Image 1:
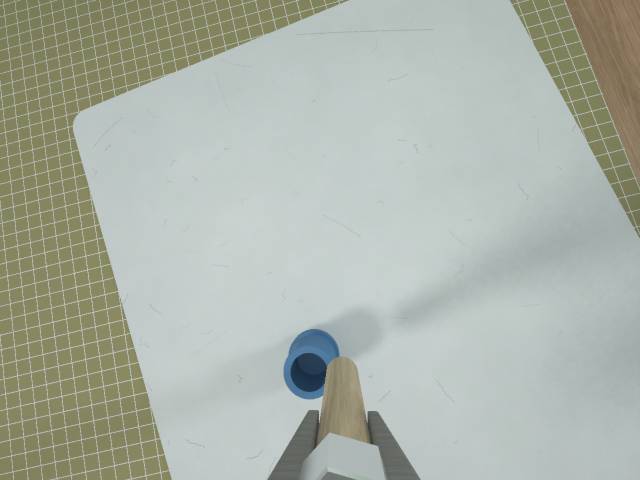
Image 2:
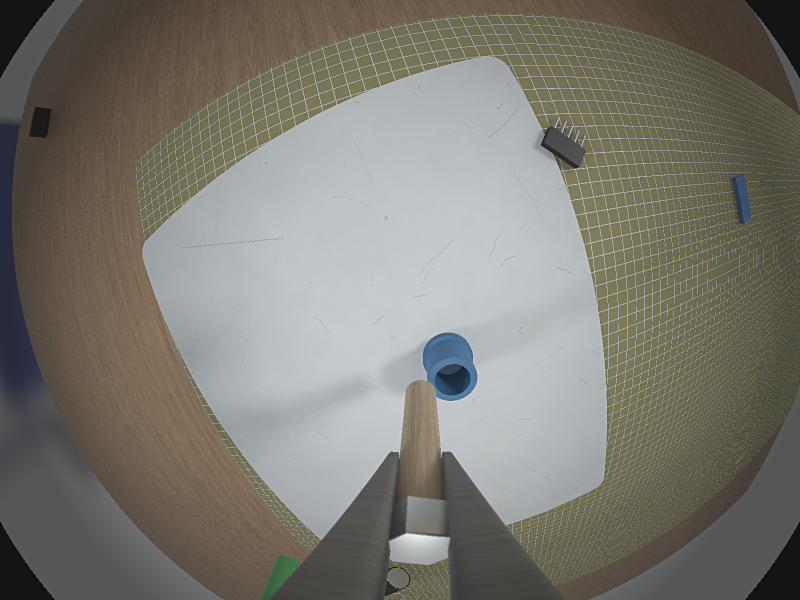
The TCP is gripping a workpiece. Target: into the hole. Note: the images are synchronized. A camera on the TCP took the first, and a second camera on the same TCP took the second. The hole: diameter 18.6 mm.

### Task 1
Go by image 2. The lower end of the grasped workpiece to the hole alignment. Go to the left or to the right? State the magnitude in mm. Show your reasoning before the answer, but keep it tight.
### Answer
Tip at [420, 391], hole at [452, 380]
Gap along the axis ≈ 6.0 mm
Pushed straight in, it lands at [420, 385]
Its miss has a component of 32.6 px to the left
Scale that way ≈ 1.96 px/mm
Offset = 32.6 / 1.96 = 16.6 mm
=> 16.6 mm right
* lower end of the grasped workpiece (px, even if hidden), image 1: [342, 371]
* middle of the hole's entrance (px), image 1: [308, 372]
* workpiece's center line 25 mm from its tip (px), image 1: [342, 393]
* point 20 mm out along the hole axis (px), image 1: [303, 388]
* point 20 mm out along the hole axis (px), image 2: [457, 401]
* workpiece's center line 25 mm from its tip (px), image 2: [420, 421]
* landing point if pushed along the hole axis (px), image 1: [342, 367]

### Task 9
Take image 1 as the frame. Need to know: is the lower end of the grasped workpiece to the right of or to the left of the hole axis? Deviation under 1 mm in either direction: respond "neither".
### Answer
right

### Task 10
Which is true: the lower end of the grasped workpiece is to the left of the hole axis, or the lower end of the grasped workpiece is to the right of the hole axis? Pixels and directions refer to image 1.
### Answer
right
